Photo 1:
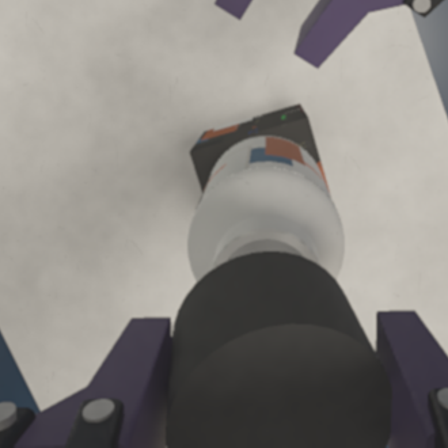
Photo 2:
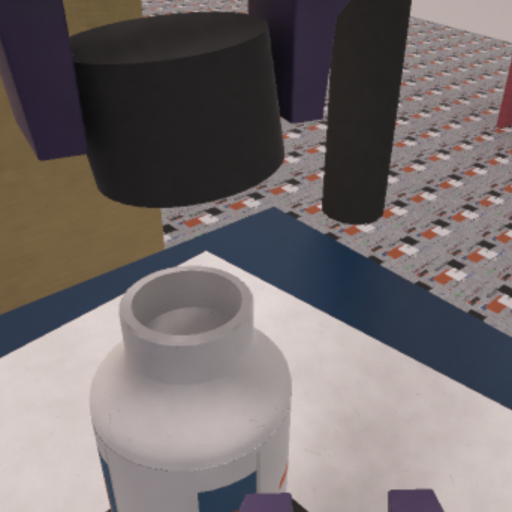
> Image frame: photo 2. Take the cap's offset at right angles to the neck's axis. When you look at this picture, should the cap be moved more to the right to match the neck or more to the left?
left

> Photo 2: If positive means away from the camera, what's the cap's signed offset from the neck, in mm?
-8.1 mm

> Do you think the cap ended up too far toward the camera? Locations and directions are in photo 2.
Yes

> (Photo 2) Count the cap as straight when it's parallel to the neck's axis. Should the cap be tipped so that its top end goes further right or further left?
right

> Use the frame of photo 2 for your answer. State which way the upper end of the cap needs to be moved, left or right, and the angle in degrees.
Right, 9 degrees

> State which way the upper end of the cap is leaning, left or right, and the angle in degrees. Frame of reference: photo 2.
Left, 9 degrees
